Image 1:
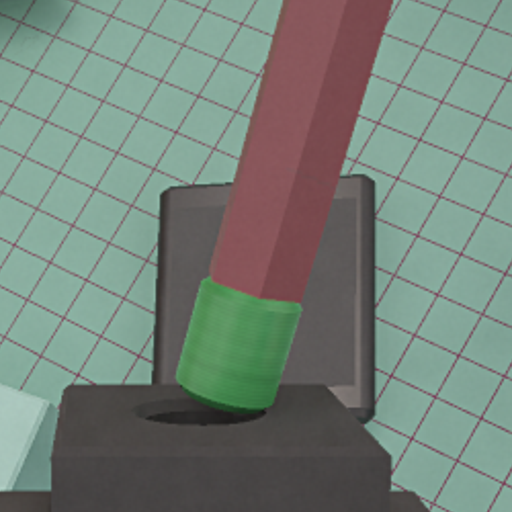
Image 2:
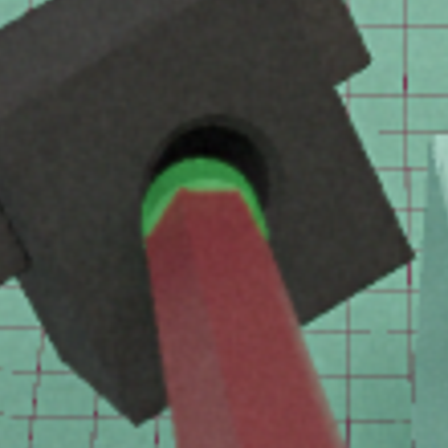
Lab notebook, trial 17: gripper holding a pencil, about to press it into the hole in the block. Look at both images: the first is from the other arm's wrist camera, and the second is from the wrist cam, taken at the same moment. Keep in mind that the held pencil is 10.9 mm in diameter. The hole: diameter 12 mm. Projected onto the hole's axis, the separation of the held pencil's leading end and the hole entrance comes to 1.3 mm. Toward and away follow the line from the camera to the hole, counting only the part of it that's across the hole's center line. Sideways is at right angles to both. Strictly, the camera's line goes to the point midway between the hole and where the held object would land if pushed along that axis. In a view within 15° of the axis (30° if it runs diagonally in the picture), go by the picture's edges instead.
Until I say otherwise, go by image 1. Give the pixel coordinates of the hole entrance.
(198, 411)
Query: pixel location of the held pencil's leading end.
(221, 397)
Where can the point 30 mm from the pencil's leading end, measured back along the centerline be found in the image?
(303, 116)
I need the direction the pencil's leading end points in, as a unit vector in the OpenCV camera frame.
[-0.23, 0.90, 0.37]
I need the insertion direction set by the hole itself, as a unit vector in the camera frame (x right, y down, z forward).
[0.00, 0.97, 0.26]
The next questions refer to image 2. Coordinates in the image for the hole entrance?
(214, 190)
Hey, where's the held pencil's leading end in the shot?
(199, 215)
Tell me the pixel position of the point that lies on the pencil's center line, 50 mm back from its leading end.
(232, 341)
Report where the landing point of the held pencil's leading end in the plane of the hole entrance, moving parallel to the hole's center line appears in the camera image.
(195, 212)
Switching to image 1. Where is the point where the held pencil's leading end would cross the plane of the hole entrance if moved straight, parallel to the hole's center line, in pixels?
(221, 409)
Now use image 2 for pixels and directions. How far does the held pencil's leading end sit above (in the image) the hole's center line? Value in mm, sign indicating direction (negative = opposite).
-2.7
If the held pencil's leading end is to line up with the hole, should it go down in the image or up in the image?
up
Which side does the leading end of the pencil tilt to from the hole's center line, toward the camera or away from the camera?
away
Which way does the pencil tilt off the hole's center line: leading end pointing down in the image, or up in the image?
up
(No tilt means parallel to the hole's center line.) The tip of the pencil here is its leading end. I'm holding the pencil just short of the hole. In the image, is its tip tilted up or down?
Up
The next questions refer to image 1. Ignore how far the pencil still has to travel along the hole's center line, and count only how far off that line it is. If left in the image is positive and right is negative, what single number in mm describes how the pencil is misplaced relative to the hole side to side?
-2.5 mm
